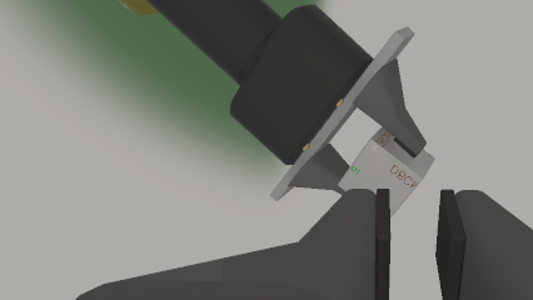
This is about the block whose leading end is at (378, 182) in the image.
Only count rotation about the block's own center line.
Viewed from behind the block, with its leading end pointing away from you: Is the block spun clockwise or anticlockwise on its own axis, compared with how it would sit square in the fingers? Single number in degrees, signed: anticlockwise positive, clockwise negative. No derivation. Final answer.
-5
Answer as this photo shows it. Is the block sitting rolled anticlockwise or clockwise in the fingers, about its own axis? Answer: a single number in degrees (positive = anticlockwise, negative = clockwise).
5
